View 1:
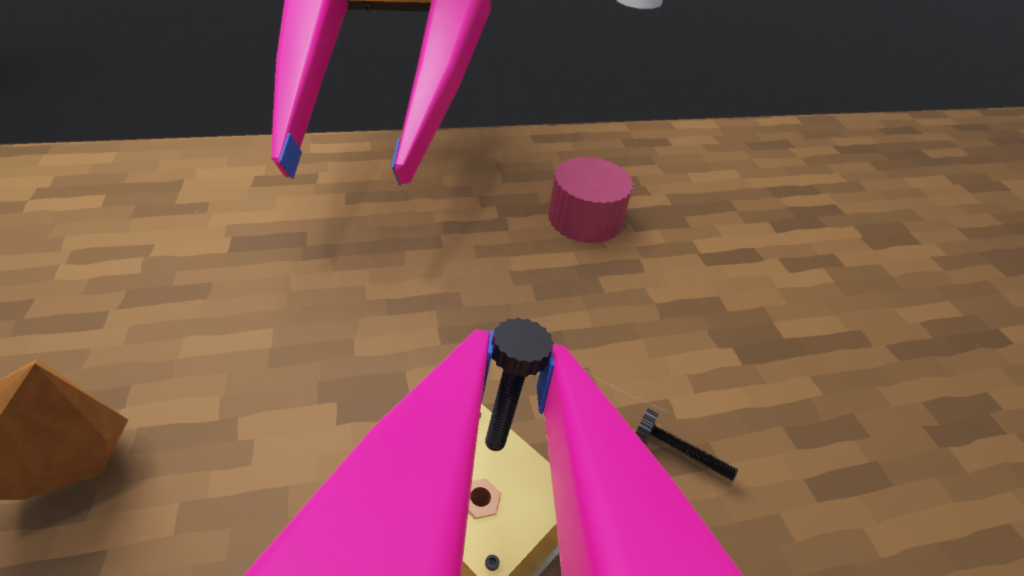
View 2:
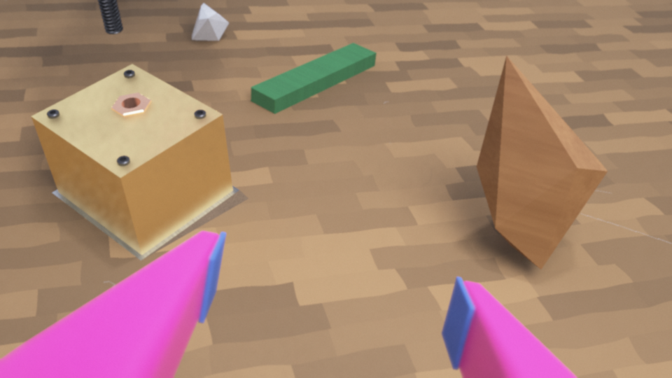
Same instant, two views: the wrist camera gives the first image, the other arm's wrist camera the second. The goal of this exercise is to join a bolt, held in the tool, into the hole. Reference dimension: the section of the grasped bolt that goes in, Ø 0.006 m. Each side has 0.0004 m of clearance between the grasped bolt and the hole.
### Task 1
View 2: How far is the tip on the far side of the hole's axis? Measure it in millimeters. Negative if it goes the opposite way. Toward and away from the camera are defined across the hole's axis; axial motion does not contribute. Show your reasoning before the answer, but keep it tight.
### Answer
View 2: tip at [114, 30], hole at [131, 102]
View 1: tip at [495, 442], hole at [480, 496]
Let g be the gap along the axis, d the offset away from view 2's camera, and s the offset to the right in view 2
s ≈ 0.3 mm
In view 2 it looks 24.1 mm out along the axis: 0.83 g + 0.56 d = 24.1
In view 1 it looks 14.6 mm out along the axis: 0.51 g - 0.75 d - 0.42 s = 14.6
Solving: g = 29.0 mm, d = 0.1 mm
=> +0.1
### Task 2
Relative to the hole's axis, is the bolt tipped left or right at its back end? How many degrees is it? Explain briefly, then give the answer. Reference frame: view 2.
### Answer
Tip at [114, 30]
10 mm back along its center line: [107, 2]
If it were straight, that would be at [107, 2]
The difference has a component of 0.0 px right
At about 3.23 px/mm, that's 0.0 / 3.23 = 0.0 mm
Its back end leans asin(0.0 / 10) = 0° that way
=> 0 degrees
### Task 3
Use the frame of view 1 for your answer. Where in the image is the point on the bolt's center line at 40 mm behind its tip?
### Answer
[522, 343]
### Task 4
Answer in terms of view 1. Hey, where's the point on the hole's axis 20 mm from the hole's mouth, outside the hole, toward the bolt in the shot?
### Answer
[490, 460]
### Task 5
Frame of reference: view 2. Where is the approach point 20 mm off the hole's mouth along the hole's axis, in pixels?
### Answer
[119, 54]
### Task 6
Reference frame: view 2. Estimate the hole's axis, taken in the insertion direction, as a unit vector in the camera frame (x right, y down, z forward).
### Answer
[0.00, 0.74, 0.68]
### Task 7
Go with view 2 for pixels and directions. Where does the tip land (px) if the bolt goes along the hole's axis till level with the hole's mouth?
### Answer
[131, 102]
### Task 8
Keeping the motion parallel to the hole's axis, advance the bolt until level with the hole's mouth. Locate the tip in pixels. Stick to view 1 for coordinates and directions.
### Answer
[479, 497]
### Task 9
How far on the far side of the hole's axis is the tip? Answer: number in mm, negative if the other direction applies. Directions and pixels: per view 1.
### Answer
-0.3
